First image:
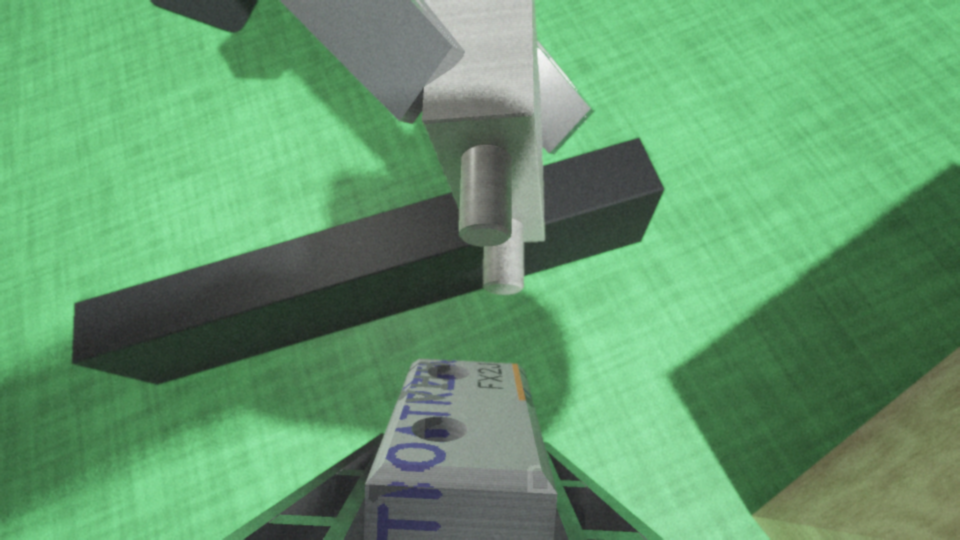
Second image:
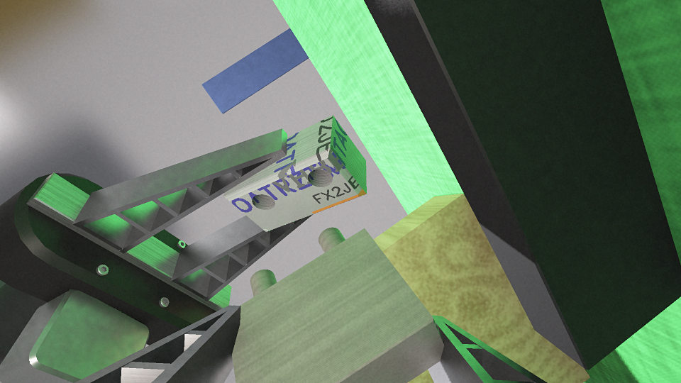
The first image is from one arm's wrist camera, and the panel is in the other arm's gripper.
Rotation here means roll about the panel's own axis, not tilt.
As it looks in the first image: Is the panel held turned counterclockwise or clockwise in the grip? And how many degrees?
clockwise, 27 degrees
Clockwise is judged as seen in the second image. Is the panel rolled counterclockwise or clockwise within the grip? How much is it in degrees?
counterclockwise, 27 degrees
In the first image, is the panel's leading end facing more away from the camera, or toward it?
toward
